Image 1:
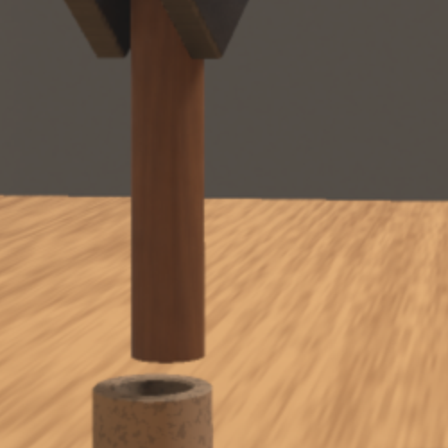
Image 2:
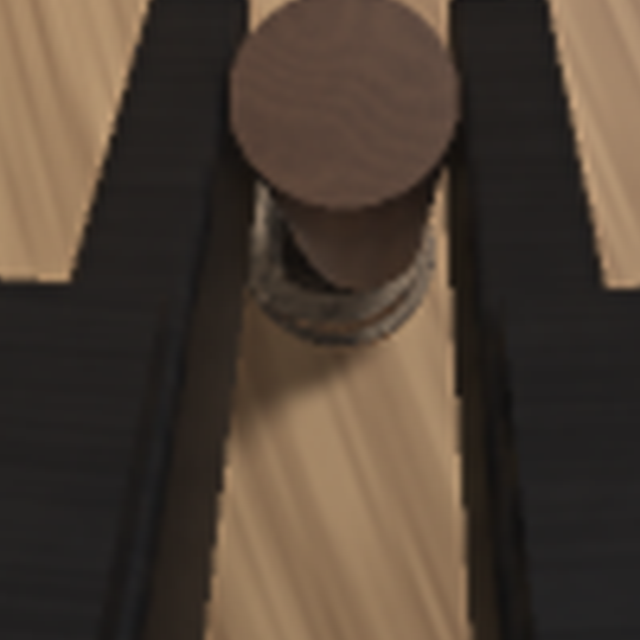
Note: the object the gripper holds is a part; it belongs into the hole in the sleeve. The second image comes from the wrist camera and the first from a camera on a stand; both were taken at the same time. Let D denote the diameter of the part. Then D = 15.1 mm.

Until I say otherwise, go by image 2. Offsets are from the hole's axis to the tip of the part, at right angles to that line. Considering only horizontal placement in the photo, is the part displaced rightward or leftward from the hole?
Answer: It's displaced rightward.

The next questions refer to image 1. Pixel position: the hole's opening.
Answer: (152, 386)

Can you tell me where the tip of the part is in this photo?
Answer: (168, 355)

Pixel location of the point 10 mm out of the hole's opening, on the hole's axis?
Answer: (152, 337)

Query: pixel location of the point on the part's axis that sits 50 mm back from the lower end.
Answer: (167, 110)

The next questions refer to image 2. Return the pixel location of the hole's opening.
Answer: (330, 230)

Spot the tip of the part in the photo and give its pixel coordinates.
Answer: (362, 230)

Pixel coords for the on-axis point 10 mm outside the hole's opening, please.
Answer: (327, 222)

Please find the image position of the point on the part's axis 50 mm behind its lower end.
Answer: (354, 173)

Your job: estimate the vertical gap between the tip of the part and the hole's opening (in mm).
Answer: 6.7 mm

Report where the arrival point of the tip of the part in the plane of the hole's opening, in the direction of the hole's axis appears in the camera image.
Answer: (363, 236)

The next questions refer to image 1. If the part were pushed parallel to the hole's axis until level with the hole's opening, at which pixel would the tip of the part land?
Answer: (168, 388)

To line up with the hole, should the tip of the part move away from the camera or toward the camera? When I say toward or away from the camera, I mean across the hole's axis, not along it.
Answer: Away

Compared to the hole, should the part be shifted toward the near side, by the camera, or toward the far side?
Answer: Toward the far side, 2.8 mm.
